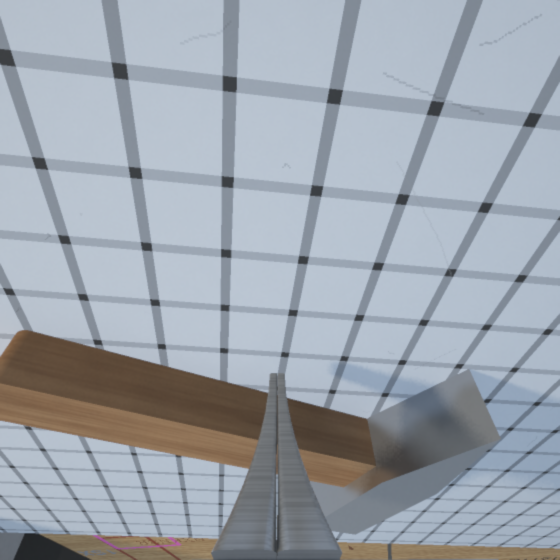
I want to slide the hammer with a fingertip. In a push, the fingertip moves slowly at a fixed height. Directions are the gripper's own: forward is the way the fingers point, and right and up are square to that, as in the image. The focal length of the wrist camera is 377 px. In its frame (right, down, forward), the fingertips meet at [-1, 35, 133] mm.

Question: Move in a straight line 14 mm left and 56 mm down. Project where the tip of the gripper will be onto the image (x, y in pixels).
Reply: [247, 450]

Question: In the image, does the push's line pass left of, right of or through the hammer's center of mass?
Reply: Left of it

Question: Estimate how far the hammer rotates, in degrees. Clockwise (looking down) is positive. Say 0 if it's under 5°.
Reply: -25

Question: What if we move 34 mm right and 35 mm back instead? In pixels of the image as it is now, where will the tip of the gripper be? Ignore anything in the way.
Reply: [398, 484]

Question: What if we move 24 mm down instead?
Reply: [277, 413]

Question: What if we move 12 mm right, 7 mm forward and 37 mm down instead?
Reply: [305, 415]
